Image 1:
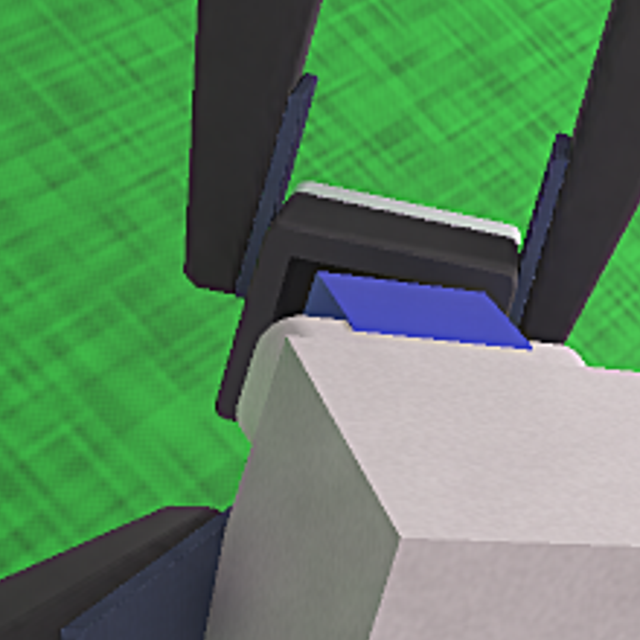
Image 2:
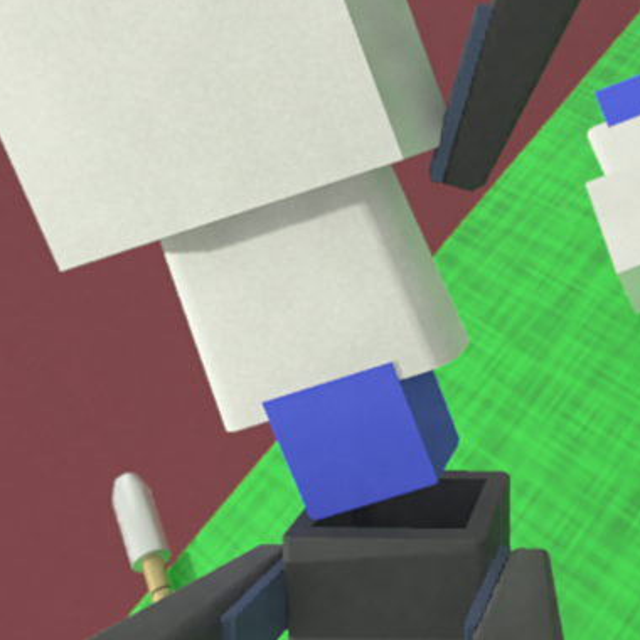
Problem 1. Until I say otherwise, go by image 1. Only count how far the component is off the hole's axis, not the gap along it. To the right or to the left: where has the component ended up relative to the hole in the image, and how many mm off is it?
To the right, 1 mm
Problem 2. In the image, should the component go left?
Yes
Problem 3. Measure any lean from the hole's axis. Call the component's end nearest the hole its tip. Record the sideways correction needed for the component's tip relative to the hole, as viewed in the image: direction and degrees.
Right, 19°
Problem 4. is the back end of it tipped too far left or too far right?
right
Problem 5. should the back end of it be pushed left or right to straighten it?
left
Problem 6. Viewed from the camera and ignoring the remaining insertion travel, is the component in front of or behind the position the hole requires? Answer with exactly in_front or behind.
in_front
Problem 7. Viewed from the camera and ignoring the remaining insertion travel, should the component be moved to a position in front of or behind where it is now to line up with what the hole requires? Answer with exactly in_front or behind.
behind
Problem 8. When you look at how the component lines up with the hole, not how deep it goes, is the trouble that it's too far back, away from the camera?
No
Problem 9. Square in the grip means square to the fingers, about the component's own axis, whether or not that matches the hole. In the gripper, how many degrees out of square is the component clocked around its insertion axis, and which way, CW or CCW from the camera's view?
19° CW
